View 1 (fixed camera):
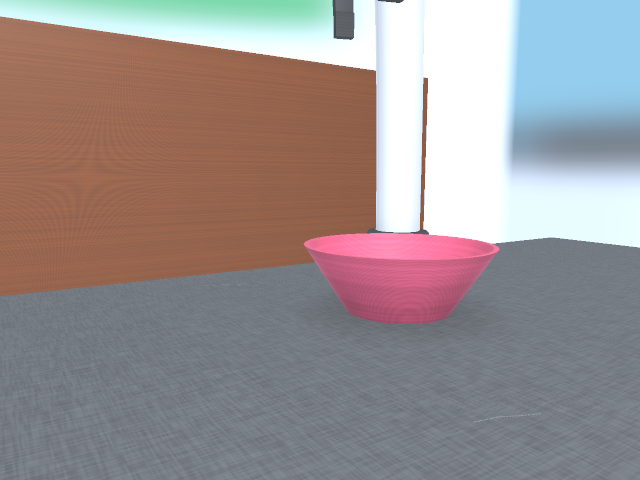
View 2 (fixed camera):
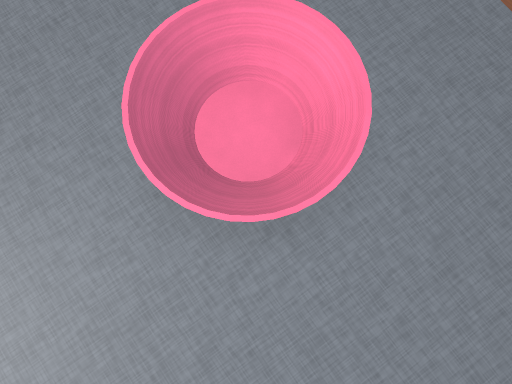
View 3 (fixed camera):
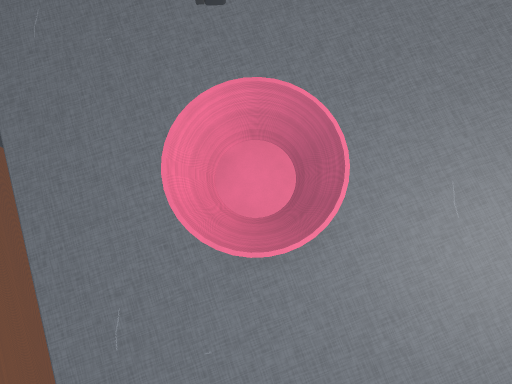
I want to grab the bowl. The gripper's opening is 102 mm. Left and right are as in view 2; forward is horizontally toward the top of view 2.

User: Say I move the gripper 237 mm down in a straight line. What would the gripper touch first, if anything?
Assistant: The bowl
